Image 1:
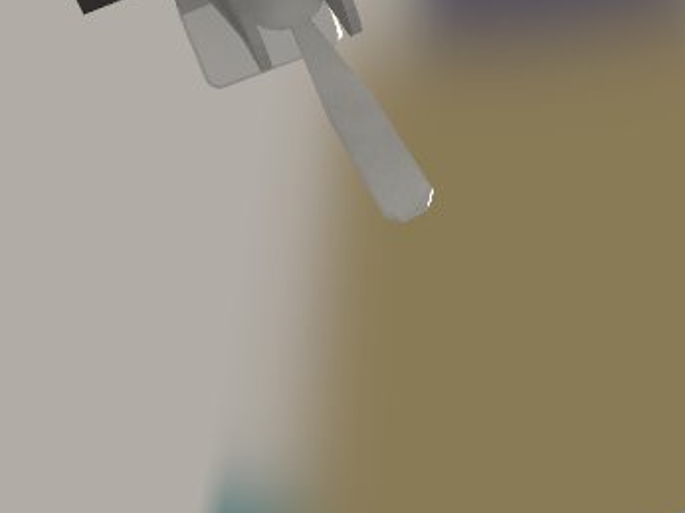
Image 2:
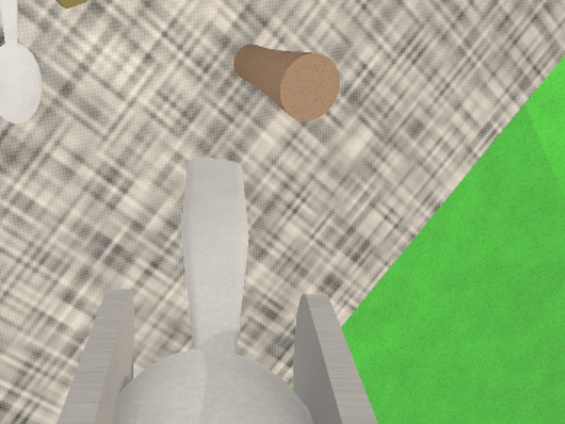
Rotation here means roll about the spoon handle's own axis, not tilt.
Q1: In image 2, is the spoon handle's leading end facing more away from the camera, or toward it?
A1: away
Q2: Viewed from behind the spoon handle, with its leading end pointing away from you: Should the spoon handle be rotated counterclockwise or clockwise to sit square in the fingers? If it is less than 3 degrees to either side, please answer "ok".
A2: counterclockwise
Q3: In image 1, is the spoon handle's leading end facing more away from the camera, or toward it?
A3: toward
